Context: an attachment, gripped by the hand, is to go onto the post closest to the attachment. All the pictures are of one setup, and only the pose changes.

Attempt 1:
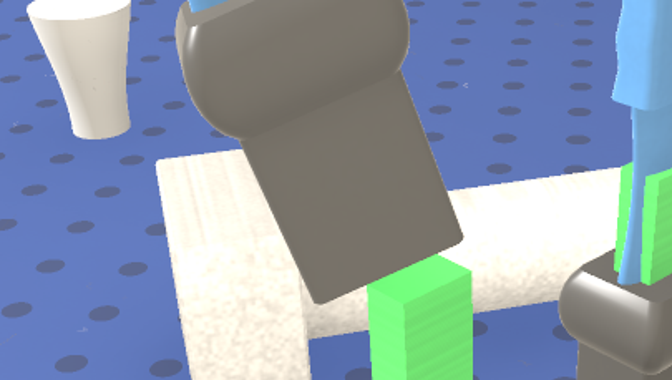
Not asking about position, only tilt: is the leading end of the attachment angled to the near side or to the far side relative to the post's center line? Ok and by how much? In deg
near side, 3 degrees
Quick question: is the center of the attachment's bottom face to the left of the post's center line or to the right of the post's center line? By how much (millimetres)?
left, 4 mm
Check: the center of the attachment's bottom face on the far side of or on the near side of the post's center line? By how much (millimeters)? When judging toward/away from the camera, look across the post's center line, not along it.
near side, 2 mm
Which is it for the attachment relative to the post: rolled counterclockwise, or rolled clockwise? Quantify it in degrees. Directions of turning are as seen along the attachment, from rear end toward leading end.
clockwise, 28 degrees
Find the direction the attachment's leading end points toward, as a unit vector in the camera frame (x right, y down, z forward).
[0.35, 0.79, 0.50]

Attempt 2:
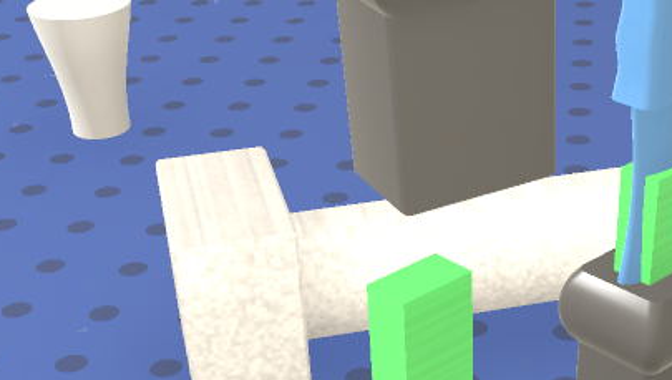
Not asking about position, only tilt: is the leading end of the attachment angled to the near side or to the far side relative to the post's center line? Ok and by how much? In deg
far side, 1 degree
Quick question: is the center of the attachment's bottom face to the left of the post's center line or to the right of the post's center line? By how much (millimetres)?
right, 3 mm
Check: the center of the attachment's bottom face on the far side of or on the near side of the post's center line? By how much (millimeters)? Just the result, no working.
near side, 4 mm
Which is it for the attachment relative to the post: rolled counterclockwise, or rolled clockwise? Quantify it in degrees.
clockwise, 16 degrees
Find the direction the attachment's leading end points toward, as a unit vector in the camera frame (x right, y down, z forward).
[0.07, 0.82, 0.57]

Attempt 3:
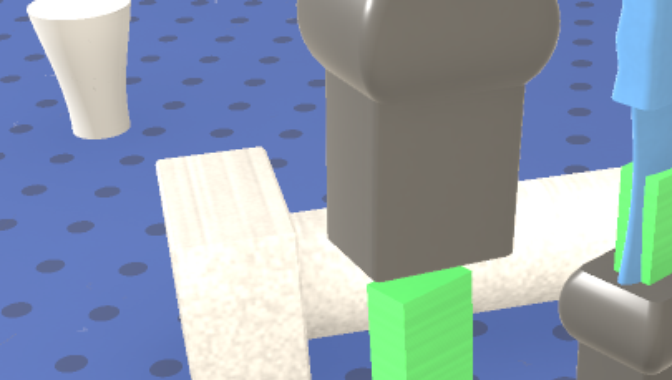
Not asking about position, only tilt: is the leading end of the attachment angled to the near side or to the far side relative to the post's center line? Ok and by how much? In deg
near side, 3 degrees
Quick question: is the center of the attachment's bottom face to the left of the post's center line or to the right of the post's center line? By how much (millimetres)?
0 mm
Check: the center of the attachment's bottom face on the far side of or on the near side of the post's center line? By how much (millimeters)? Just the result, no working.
0 mm
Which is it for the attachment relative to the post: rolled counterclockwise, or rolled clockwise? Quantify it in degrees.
clockwise, 15 degrees
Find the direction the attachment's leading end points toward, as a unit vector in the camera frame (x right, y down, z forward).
[-0.02, 0.85, 0.52]

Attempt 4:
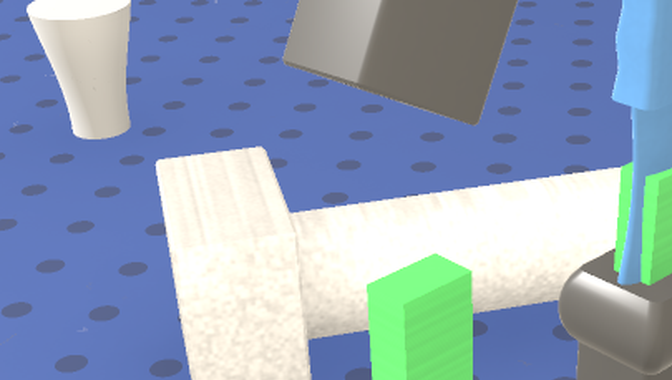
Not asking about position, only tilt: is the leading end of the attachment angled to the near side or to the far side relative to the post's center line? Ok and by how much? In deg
near side, 21 degrees
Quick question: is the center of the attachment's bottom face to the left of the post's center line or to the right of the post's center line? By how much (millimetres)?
left, 3 mm
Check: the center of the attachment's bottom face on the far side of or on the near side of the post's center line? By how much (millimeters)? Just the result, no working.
near side, 2 mm
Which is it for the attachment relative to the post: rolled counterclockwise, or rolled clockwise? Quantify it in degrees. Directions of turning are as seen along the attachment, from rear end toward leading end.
clockwise, 1 degree
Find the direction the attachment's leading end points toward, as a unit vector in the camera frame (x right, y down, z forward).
[-0.30, 0.93, 0.22]
